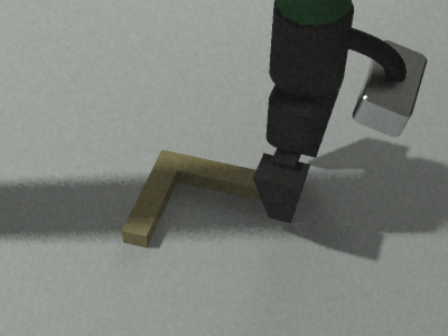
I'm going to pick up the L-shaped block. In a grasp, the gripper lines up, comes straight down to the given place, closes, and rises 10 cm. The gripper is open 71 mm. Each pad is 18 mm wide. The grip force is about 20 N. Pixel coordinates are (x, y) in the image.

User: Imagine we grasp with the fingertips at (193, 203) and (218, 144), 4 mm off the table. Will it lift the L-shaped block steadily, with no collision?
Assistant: Yes
